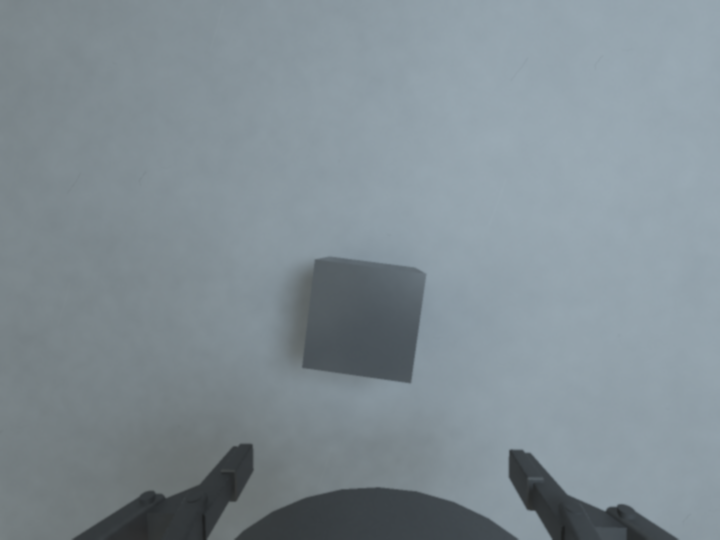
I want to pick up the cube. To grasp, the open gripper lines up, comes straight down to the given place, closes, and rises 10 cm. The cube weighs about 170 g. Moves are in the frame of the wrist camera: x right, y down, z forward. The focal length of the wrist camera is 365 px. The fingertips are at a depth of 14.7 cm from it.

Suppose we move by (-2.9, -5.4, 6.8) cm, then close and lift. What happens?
A finger hits the cube on the way in.

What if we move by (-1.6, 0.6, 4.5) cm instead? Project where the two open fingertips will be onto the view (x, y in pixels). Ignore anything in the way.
(248, 425) and (442, 428)

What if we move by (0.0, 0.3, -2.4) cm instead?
(233, 502) and (537, 511)
